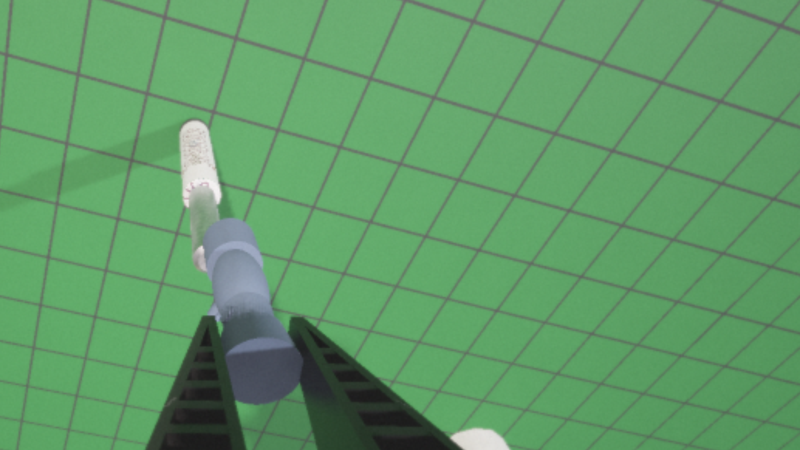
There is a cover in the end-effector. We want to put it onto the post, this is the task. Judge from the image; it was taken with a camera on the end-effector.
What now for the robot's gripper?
Move the cover 7 mm to the left and 8 mm away from the viewer. Then push it straight on.

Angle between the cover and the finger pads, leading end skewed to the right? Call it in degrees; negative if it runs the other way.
-1
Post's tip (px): [209, 261]
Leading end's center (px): [228, 242]
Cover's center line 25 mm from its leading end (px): [238, 282]
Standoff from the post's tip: 4 mm
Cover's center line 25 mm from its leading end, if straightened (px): [236, 283]
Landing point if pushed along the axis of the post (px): [227, 236]
